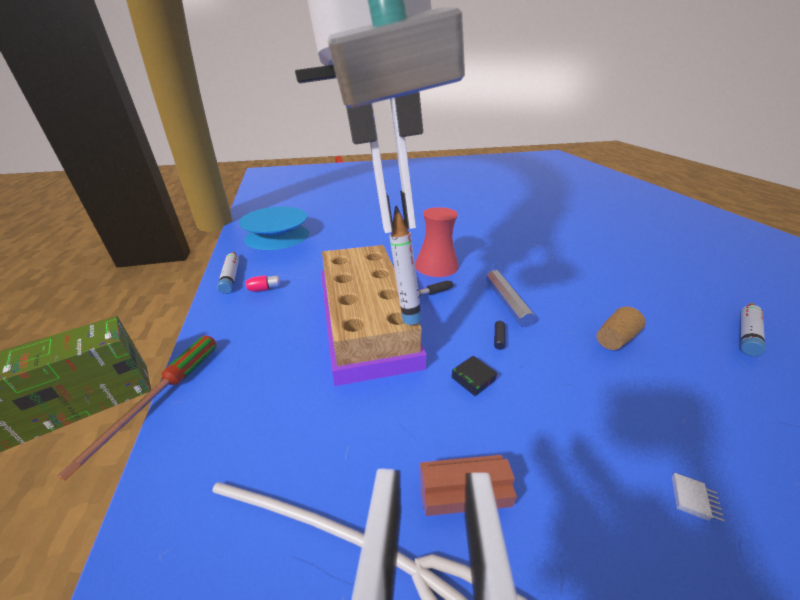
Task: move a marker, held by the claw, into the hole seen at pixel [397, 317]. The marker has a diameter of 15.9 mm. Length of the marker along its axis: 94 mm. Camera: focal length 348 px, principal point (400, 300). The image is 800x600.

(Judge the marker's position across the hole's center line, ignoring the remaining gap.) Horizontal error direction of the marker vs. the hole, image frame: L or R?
R
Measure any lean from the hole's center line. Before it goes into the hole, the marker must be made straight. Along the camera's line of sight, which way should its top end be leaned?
Toward the camera
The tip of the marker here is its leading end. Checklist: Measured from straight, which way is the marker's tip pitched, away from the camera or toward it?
The tip is pitched 8.8° toward the camera.
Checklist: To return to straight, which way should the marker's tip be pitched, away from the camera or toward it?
The tip should be pitched 8.8° away from the camera.
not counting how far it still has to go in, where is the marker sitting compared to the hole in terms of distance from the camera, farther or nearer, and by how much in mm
nearer, 7.3 mm
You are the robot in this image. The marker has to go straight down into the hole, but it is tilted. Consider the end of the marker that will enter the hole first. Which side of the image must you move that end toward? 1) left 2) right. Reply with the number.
1
